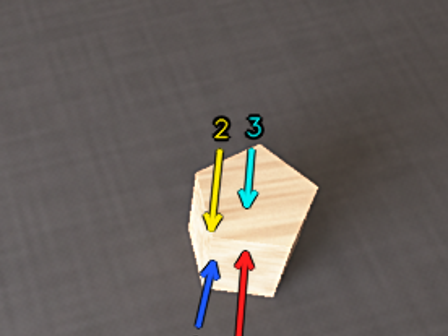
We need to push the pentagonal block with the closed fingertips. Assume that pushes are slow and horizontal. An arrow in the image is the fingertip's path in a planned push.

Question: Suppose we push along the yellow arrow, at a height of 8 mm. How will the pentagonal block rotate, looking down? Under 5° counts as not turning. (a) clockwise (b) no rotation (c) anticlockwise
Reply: c
